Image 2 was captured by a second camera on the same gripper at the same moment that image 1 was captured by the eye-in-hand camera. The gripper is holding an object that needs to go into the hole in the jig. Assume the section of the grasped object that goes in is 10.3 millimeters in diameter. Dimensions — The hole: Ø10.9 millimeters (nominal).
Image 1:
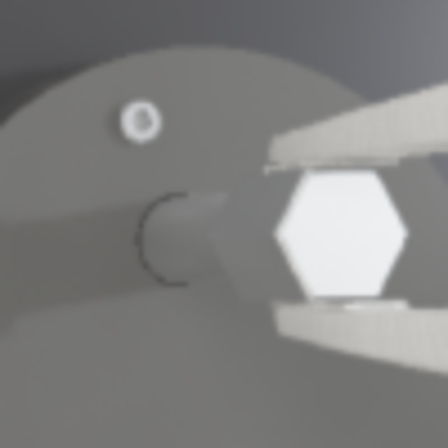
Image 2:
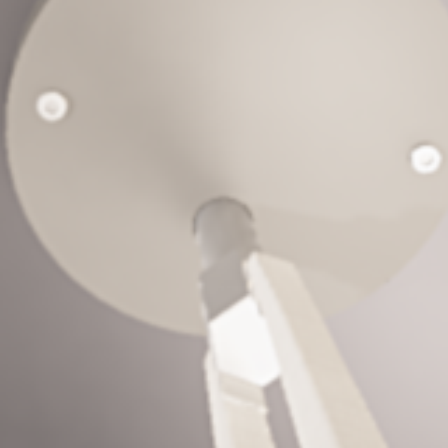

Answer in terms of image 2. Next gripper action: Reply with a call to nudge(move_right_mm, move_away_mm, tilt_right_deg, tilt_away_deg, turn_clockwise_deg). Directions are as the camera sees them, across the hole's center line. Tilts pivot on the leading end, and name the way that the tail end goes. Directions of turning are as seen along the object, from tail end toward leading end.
nudge(0.0, 0.0, 0, 0, 0)
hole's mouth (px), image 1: (179, 240)
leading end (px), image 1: (180, 240)
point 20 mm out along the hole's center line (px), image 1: (259, 237)
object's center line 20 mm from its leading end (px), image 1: (260, 237)
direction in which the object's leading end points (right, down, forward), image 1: [-0.37, 0.07, 0.93]
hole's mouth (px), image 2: (223, 225)
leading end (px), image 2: (223, 225)
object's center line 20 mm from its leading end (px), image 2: (239, 282)
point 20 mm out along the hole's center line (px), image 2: (239, 281)
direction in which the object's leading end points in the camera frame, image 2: [0.00, -0.25, 0.97]
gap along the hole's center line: 0.2 mm
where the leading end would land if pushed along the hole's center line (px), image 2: (223, 225)
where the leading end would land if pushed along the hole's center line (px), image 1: (179, 240)

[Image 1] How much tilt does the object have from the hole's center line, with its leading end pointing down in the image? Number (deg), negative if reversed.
0
